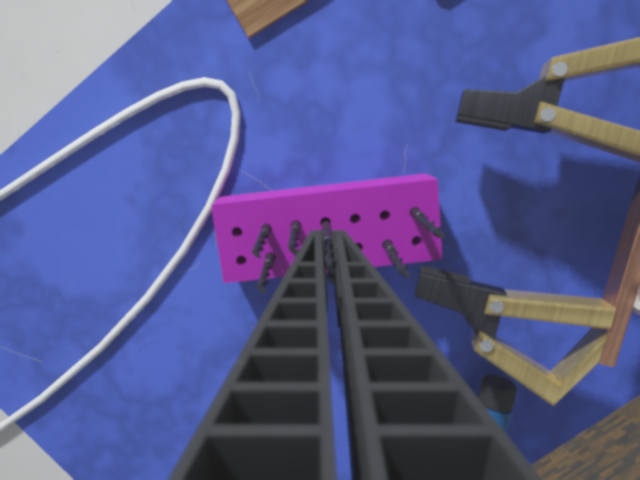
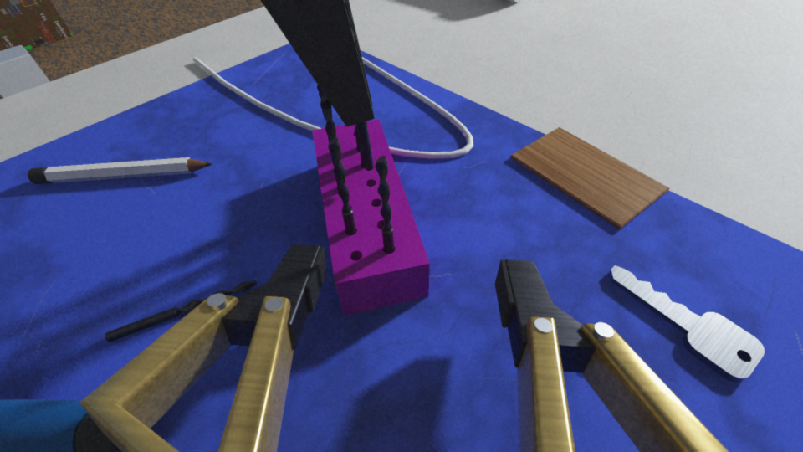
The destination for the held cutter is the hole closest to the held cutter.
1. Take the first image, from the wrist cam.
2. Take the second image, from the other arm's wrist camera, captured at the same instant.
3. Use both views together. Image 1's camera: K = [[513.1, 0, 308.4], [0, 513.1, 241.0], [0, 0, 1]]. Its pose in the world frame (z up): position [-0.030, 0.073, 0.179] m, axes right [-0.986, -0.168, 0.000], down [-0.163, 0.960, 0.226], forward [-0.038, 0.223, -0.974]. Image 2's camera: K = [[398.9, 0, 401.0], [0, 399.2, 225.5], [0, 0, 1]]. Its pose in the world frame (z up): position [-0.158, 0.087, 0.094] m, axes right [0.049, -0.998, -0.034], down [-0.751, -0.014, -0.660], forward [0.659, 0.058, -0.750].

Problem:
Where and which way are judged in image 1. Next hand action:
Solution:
It's lined up and straight, so push it straight in.
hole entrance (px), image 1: [325, 222]
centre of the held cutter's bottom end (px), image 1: [326, 226]
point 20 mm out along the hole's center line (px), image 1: [327, 233]
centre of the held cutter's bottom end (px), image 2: [369, 168]
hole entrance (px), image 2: [370, 182]
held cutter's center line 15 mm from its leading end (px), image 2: [363, 135]
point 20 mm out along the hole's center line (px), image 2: [365, 141]
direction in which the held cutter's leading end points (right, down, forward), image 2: [0.07, 0.66, 0.75]
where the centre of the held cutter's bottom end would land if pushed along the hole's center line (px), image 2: [371, 183]
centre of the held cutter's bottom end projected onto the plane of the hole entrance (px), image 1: [325, 222]
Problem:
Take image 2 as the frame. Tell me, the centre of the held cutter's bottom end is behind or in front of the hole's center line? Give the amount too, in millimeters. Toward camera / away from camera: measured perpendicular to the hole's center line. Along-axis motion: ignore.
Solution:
in front, 0.1 mm
